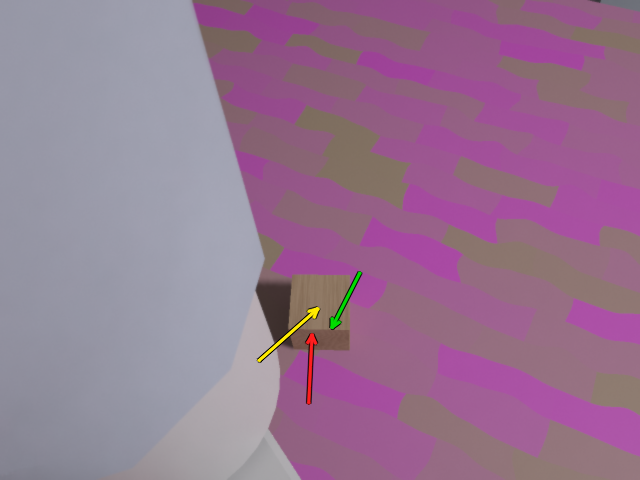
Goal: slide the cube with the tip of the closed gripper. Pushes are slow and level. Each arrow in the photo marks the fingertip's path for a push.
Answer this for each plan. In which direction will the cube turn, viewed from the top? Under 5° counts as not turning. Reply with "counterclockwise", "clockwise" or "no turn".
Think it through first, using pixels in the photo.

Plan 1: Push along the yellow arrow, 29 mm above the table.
Center of mass: (321, 313)
Path: (259, 360) to (317, 308)
The line of the push goes through the center of mass.
That leaves almost no lever to turn it.
Answer: no turn
